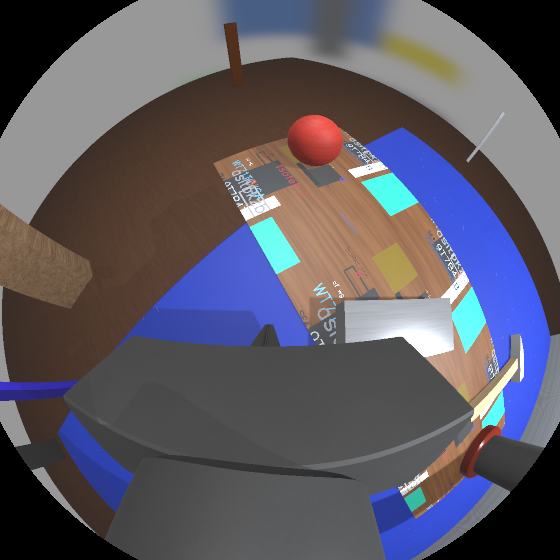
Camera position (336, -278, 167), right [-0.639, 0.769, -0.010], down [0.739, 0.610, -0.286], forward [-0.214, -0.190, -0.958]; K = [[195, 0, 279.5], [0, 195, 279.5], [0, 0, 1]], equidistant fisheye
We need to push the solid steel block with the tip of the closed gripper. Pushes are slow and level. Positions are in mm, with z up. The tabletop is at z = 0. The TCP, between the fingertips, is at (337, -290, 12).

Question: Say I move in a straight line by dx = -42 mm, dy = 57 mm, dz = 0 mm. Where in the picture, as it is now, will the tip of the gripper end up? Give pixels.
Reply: (355, 330)

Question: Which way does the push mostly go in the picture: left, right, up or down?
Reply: right

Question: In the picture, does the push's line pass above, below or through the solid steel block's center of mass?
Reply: Through it

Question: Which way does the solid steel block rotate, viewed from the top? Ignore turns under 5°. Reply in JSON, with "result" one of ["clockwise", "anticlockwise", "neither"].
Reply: {"result": "neither"}
